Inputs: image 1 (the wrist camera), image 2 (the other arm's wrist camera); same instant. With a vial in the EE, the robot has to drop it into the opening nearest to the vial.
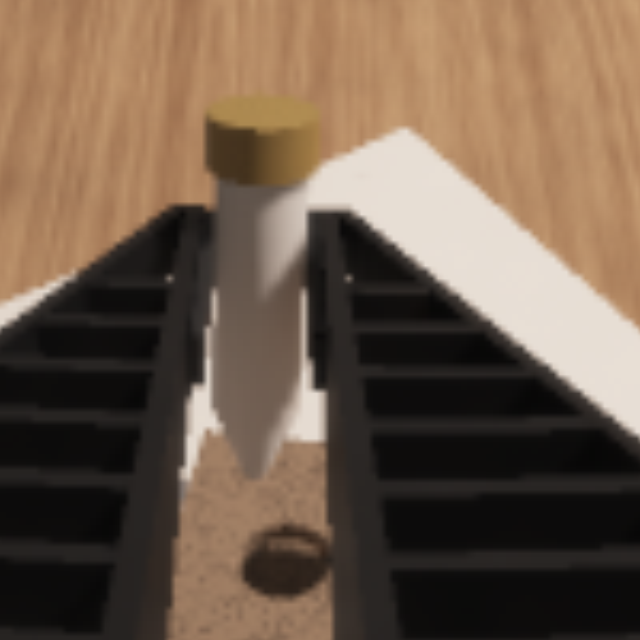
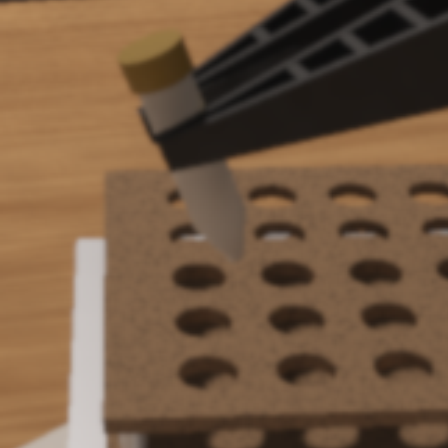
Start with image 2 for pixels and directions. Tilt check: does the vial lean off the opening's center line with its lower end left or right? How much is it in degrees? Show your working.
Lower end at (237, 259)
30 mm back along its center line: (176, 112)
If it were straight, that would be at (239, 102)
The difference has a component of 62.5 px left
At about 5.9 px/mm, that's 62.5 / 5.9 = 10.6 mm
Its rear end leans asin(10.6 / 30) = 21° that way, so its lower end points right
=> right, 21 degrees
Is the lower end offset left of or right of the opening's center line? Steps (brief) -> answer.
Lower end at (237, 259), opening at (208, 372)
Gap along the axis ≈ 24.3 mm
Pushed straight in, it lands at (236, 373)
Its miss has a component of 27.4 px right
Scale that way ≈ 5.34 px/mm
Offset = 27.4 / 5.34 = 5.1 mm
=> right
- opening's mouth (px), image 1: (283, 560)
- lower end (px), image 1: (254, 473)
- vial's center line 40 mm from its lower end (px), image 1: (262, 136)
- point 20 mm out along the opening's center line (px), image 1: (272, 462)
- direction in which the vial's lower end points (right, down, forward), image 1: [-0.02, 0.98, 0.22]
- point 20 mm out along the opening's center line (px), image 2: (208, 278)
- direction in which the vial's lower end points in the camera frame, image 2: [0.34, 0.80, 0.49]
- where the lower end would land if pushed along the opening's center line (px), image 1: (270, 592)
